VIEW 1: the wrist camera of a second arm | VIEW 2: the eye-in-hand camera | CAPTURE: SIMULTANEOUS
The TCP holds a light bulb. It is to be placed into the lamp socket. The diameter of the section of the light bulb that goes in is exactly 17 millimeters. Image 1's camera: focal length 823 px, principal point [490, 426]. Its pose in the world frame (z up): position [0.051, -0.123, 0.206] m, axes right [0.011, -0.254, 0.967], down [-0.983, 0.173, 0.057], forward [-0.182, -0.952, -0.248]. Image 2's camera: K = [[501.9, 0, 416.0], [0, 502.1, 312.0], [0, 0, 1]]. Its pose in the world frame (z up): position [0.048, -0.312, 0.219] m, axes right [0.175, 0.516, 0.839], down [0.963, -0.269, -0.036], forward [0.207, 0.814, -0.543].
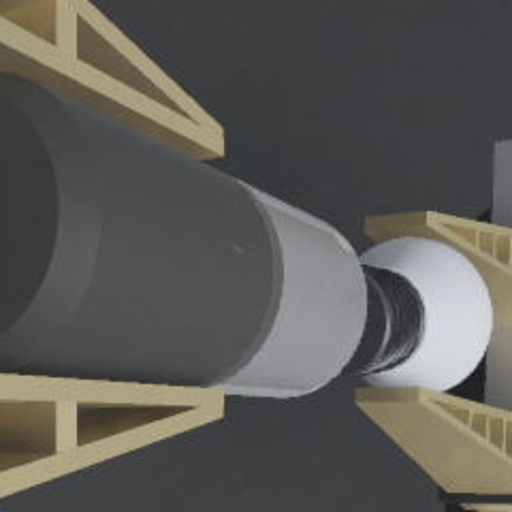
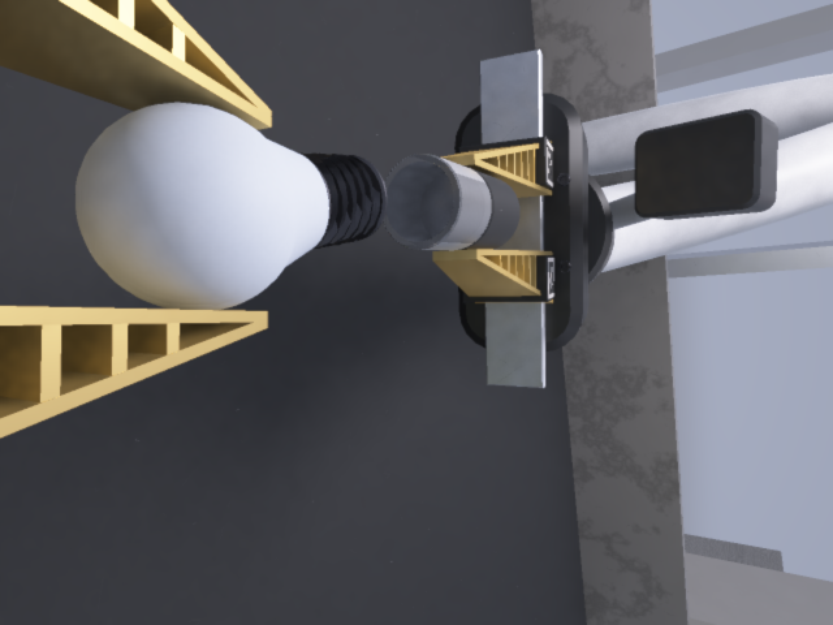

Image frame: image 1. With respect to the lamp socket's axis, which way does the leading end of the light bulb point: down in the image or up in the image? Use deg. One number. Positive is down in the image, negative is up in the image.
7
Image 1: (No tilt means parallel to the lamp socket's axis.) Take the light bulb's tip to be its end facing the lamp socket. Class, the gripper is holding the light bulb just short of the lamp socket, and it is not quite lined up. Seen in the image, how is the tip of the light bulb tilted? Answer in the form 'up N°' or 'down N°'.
down 7°
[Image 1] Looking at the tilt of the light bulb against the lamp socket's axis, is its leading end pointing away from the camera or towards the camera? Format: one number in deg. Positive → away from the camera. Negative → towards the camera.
-6
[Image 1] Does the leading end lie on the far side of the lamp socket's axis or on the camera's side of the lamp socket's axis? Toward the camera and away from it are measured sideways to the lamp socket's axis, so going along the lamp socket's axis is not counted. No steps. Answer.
Far side
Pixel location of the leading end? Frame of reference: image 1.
[334, 321]
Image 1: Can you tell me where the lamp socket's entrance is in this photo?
[285, 305]
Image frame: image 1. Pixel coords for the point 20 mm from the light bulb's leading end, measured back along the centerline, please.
[384, 319]
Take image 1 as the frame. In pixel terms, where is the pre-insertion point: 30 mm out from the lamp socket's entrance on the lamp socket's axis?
[390, 333]
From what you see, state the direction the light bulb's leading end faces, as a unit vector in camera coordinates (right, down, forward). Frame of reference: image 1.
[-0.22, 0.14, -0.96]
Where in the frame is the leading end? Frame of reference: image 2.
[355, 198]
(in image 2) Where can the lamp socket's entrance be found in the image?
[418, 202]
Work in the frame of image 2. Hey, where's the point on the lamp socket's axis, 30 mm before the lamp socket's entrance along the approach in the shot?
[335, 186]
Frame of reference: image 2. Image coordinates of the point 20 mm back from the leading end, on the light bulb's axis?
[278, 204]
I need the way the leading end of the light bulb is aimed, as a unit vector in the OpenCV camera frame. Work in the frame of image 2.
[0.55, -0.24, 0.80]
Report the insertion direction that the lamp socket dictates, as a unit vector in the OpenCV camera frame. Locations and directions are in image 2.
[0.49, -0.10, 0.86]
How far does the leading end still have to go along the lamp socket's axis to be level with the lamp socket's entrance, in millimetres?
19.0 mm
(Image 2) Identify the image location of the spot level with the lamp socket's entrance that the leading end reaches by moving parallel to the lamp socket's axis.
[404, 206]
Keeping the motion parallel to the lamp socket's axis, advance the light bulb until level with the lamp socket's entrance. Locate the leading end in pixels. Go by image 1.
[258, 301]
